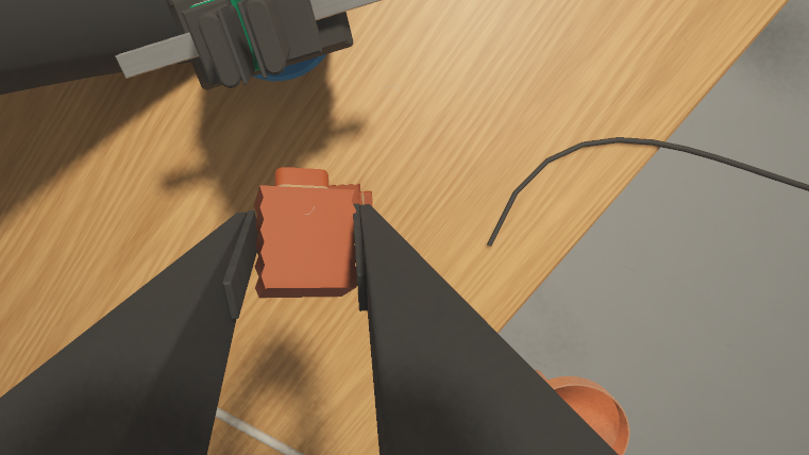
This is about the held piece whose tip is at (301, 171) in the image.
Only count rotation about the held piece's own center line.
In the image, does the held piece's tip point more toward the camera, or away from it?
away

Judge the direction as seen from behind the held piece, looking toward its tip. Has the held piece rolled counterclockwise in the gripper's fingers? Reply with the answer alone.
no

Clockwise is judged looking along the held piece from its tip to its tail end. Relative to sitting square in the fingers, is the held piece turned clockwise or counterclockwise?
counterclockwise

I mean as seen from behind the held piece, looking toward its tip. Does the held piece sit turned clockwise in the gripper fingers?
yes

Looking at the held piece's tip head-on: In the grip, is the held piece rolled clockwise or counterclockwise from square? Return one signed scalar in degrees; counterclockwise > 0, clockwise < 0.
17
